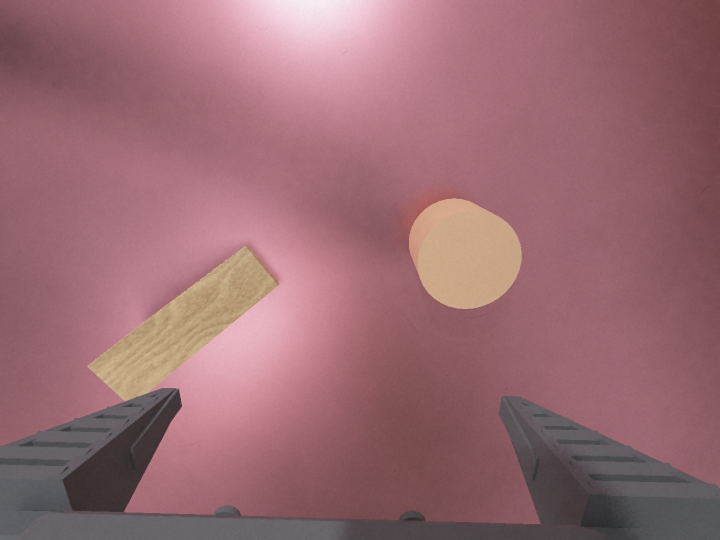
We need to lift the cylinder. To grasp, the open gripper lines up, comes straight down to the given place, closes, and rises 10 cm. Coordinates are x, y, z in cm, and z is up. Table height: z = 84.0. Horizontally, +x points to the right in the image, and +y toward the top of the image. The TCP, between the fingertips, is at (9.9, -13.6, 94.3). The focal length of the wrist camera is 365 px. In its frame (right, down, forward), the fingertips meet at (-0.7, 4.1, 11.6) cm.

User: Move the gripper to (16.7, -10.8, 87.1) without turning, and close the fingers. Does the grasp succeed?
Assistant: Yes

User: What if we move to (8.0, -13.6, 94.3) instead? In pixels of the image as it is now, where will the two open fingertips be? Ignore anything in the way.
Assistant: (120, 396) and (437, 404)

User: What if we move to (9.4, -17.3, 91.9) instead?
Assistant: (210, 432) and (455, 438)

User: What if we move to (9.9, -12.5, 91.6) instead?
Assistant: (212, 325) and (478, 330)

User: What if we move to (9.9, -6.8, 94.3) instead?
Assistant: (139, 175) and (532, 180)

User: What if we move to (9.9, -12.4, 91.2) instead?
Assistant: (215, 318) and (475, 323)

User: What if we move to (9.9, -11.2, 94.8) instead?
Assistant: (160, 338) and (516, 346)

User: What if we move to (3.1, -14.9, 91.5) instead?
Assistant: (53, 375) and (300, 381)
